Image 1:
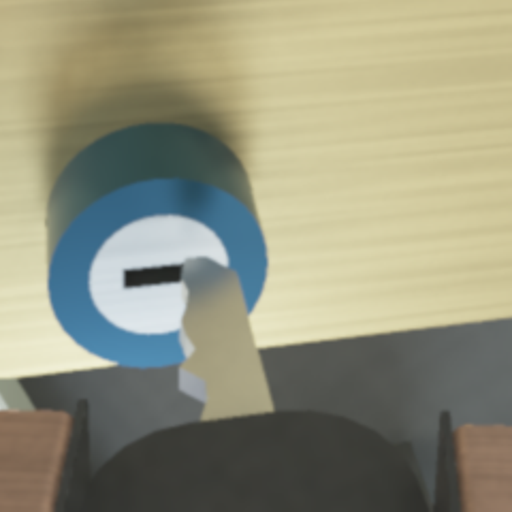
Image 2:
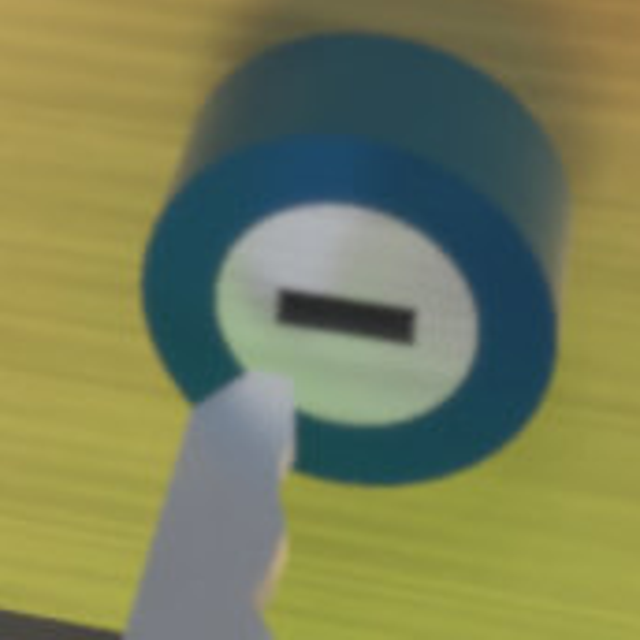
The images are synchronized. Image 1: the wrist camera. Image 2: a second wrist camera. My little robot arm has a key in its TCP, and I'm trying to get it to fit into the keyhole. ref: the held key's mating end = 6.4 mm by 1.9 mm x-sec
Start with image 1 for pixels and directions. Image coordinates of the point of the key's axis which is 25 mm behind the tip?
[239, 468]
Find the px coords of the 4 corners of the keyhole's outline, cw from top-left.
[122, 268], [196, 260], [196, 281], [122, 289]
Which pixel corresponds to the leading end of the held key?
[195, 266]
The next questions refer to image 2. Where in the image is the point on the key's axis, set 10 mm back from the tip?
[227, 557]
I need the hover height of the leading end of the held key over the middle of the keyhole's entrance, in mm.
2.7 mm
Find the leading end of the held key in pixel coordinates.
[271, 389]
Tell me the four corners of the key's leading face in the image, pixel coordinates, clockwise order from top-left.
[252, 370], [292, 377], [291, 407], [251, 400]
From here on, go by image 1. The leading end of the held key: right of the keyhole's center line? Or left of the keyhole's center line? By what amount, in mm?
right, 3.2 mm
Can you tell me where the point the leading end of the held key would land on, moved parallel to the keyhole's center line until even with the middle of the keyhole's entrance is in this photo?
[191, 246]
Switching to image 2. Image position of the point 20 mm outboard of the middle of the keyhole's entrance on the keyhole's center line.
[266, 632]
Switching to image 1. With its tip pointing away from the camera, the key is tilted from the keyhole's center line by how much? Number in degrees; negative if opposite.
5.3
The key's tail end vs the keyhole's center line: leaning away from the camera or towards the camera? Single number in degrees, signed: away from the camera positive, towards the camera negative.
-5.3
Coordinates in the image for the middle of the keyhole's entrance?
[159, 275]
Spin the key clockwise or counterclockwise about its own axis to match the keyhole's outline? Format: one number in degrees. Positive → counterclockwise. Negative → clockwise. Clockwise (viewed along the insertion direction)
0.0
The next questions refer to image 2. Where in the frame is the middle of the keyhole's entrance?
[345, 316]
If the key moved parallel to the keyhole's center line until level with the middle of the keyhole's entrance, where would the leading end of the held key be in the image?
[282, 351]
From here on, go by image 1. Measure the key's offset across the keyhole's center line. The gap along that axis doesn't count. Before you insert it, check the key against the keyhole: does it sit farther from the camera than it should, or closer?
Closer
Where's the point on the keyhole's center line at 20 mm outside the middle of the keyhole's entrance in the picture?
[184, 447]
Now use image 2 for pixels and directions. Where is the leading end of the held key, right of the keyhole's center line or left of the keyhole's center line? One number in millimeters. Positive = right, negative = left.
-2.4
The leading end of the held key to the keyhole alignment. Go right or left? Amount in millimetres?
right, 2.4 mm
